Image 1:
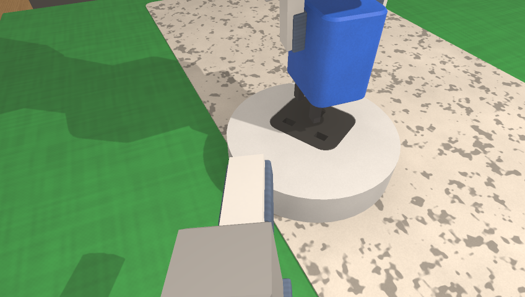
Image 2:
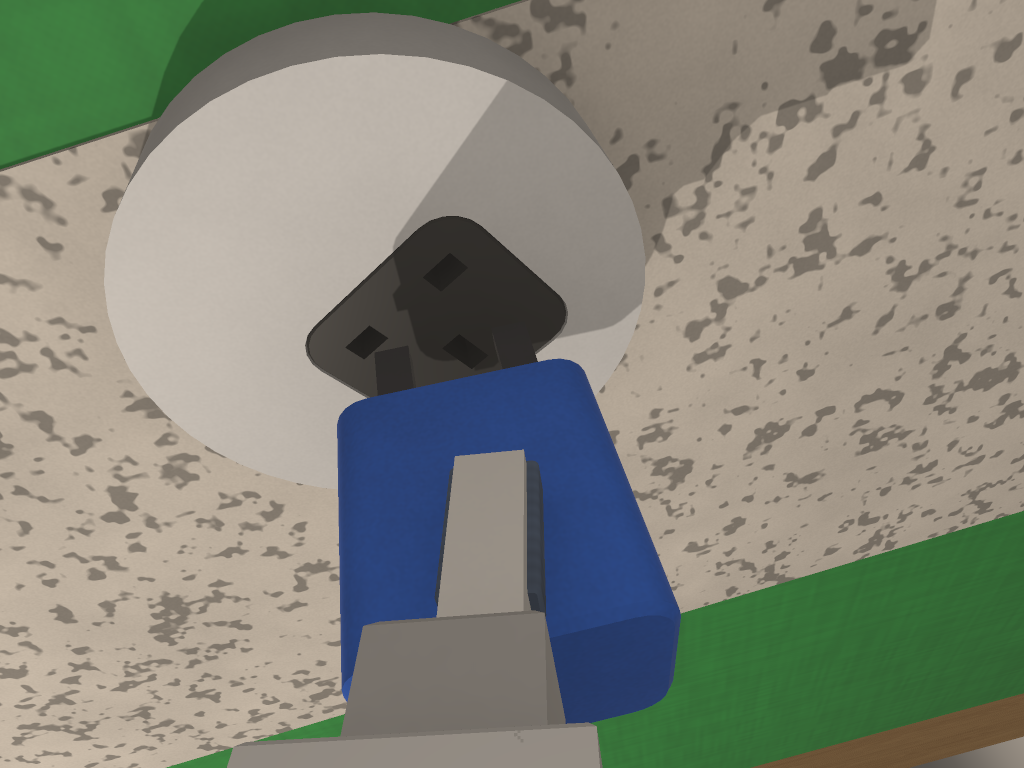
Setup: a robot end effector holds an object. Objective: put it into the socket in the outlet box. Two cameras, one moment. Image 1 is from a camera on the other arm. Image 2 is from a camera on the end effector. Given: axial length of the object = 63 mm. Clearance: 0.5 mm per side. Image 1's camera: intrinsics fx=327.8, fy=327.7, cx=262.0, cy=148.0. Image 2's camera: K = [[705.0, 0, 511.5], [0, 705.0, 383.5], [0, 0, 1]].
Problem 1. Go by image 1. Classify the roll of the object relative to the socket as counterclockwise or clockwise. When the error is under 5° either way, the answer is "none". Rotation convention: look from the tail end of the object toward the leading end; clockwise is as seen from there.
Clockwise

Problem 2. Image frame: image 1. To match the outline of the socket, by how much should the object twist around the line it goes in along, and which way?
Anticlockwise, 35°.

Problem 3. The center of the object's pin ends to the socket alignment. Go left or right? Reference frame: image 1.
Left

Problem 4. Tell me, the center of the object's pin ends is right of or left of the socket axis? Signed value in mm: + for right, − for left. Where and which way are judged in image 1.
3

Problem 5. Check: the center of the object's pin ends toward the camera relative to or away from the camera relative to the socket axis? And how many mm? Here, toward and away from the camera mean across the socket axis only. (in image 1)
Away, 4 mm

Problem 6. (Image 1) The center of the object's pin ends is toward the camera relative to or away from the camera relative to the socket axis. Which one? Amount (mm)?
Away, 4 mm

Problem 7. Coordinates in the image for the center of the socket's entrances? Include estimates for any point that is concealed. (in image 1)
(312, 120)

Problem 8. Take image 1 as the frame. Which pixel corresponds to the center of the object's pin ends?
(320, 105)

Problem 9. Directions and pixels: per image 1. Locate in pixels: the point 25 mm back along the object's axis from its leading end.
(326, 69)

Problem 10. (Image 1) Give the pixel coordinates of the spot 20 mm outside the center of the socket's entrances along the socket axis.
(316, 93)

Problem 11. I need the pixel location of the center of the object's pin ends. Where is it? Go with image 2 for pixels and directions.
(459, 379)

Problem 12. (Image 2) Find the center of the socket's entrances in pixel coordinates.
(439, 333)

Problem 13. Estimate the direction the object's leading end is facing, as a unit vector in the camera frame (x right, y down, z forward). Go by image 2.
[-0.19, -0.67, 0.71]

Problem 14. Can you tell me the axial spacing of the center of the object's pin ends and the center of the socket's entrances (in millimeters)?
9 mm

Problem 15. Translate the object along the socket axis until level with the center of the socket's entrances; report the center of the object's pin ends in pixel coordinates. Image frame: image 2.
(453, 350)

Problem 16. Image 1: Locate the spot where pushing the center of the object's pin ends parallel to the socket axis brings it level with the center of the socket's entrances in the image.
(318, 116)
